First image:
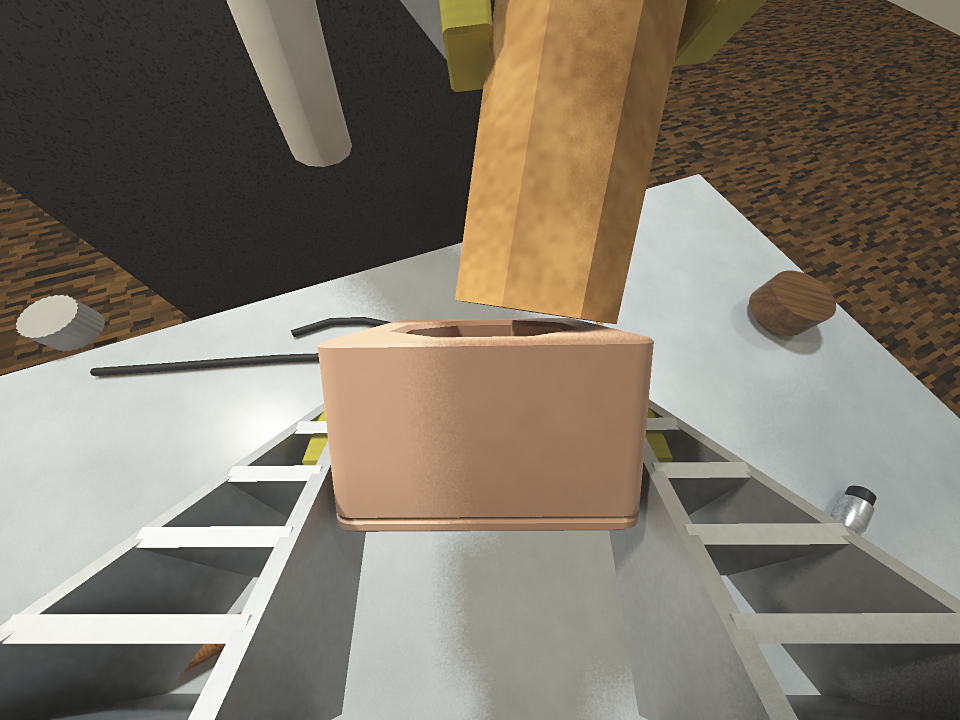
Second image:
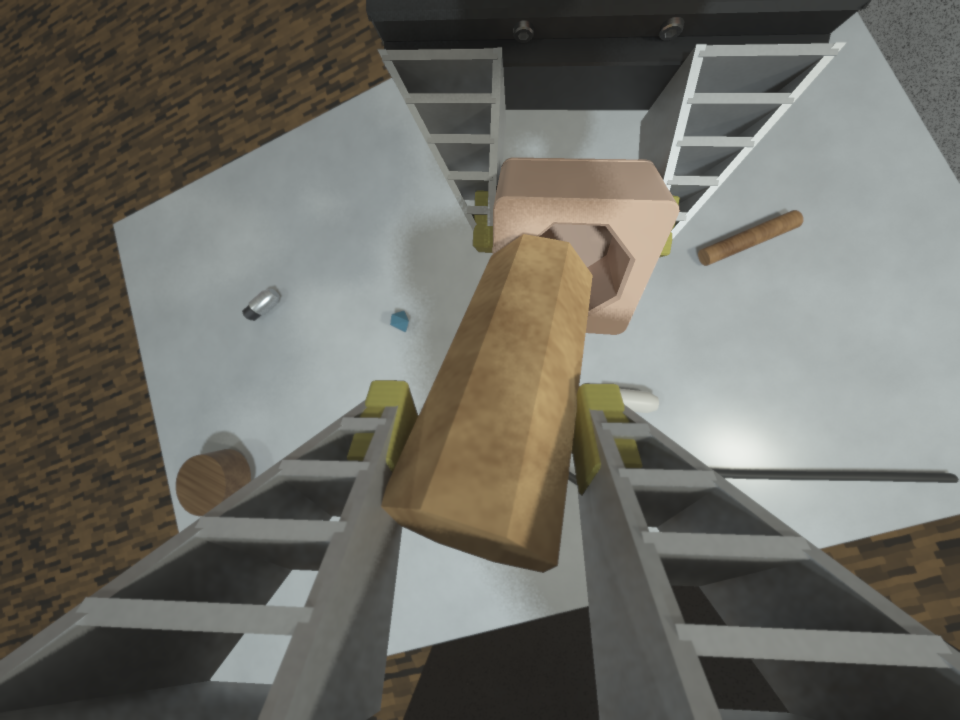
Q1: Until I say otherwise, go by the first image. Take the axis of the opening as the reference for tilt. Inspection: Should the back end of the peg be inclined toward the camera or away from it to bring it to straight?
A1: The back end should be inclined 2° toward the camera.

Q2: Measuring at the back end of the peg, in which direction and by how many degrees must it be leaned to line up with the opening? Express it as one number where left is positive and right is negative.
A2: +9°

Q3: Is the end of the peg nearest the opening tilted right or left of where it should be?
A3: left

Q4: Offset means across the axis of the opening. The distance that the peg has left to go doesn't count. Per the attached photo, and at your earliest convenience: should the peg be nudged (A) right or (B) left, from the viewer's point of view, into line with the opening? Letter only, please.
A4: B

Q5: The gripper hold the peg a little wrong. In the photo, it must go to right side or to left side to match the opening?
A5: Left side

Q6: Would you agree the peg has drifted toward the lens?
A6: No

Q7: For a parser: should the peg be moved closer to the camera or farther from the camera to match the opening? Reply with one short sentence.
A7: It should be moved closer to the camera.
